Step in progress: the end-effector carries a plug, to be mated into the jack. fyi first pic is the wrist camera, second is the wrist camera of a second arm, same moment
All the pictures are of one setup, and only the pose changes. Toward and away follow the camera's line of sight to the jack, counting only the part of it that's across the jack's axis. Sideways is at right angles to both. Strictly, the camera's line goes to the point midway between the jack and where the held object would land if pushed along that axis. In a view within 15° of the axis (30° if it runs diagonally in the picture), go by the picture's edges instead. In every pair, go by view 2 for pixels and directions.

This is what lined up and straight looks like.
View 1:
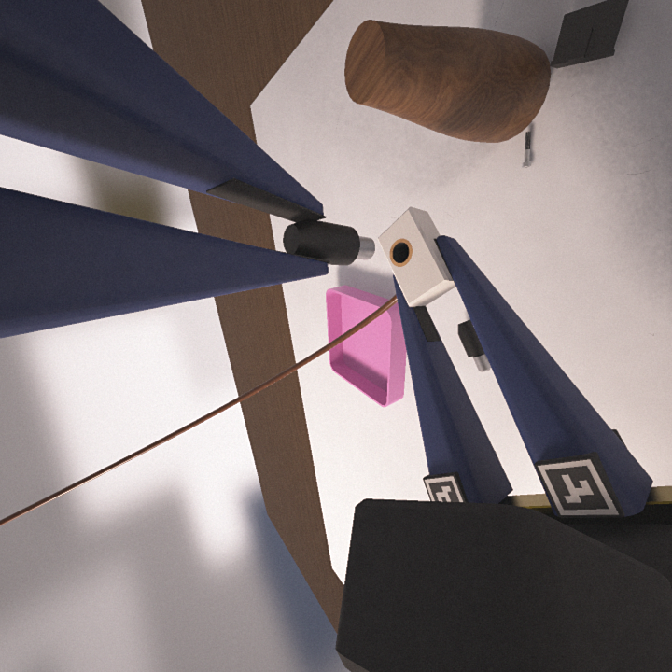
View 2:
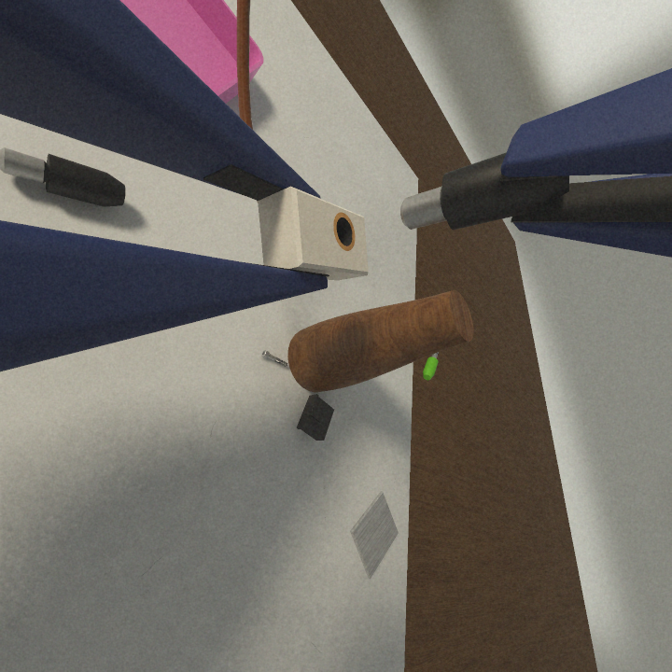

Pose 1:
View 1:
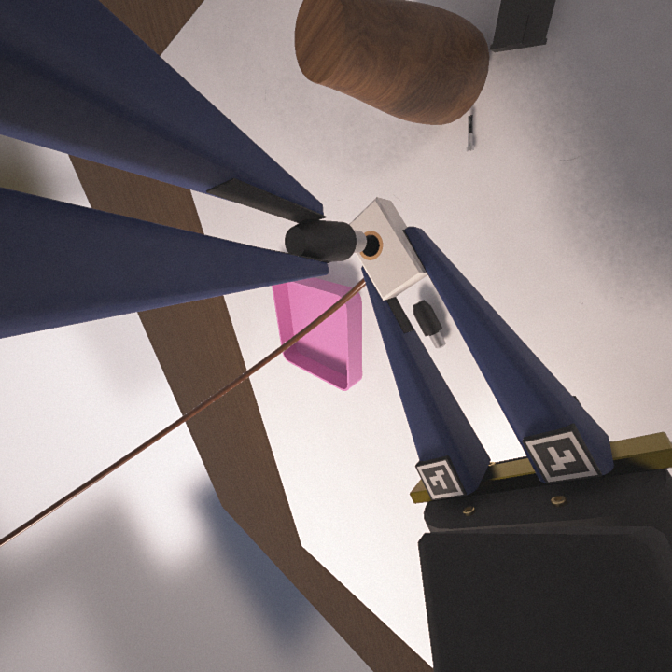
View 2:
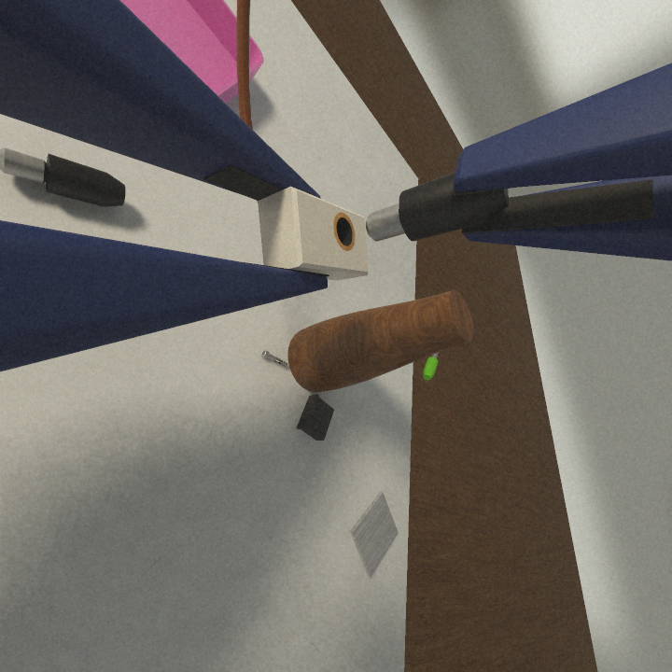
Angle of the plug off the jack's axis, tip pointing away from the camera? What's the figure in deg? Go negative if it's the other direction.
-1
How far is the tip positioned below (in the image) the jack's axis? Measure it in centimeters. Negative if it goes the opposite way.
0.12
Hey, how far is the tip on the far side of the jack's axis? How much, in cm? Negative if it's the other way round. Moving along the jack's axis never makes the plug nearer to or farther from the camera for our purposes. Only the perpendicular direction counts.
0.13
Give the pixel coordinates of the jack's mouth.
(344, 231)
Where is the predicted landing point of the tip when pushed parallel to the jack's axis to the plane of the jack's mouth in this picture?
(347, 234)

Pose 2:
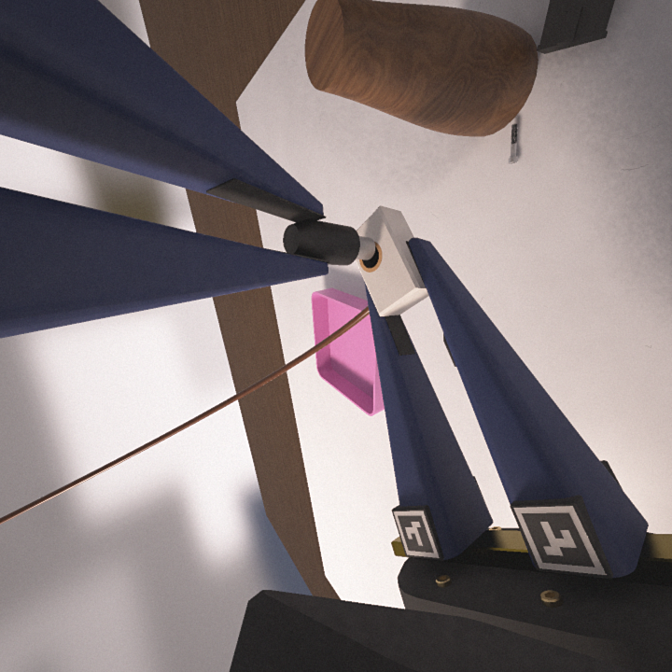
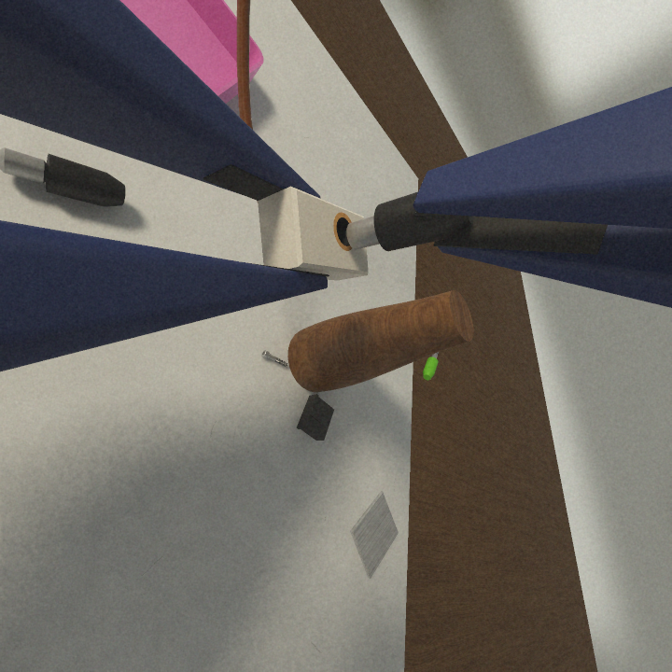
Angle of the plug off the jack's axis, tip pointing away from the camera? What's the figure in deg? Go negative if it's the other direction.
0
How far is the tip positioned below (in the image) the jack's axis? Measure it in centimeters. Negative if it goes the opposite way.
0.23
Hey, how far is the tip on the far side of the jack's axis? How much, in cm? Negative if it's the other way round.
0.25
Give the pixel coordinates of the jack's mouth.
(344, 231)
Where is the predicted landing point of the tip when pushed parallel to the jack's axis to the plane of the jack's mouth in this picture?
(349, 237)

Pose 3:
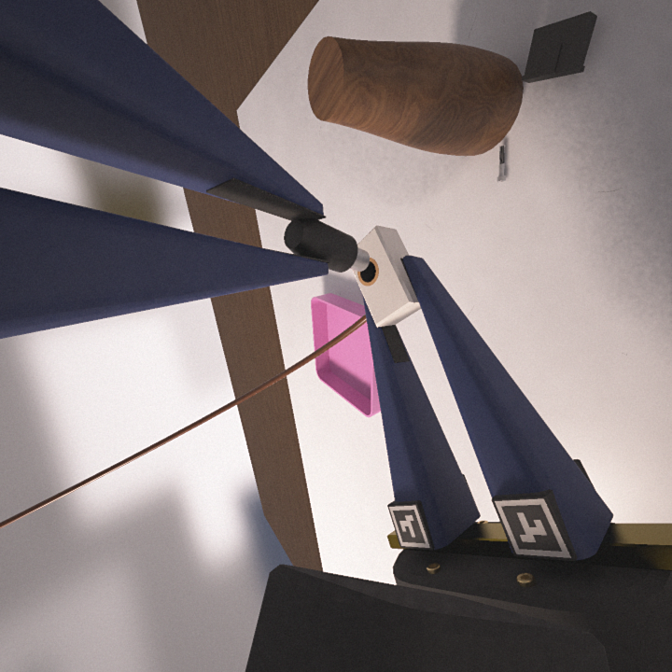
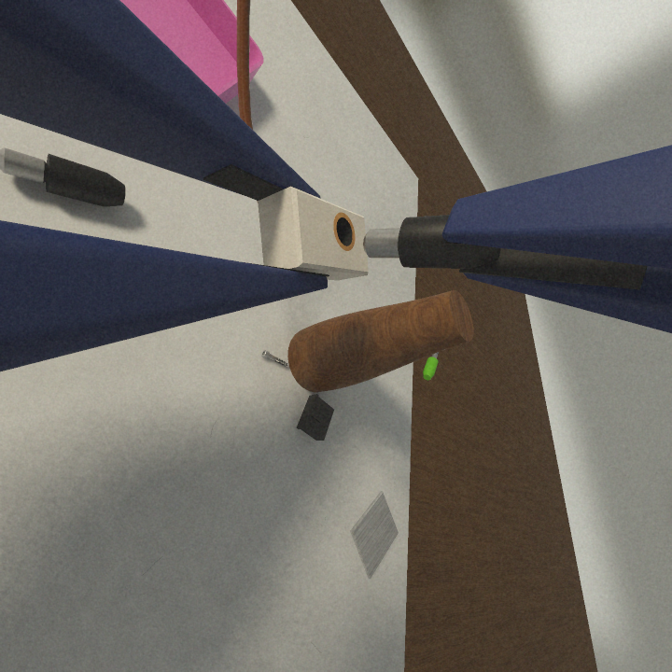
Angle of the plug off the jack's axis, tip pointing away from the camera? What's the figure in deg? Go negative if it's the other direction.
-2
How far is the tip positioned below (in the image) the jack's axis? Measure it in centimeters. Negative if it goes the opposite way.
0.58
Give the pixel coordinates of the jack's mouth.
(344, 231)
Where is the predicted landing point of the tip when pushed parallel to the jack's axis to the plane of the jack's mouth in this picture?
(348, 248)
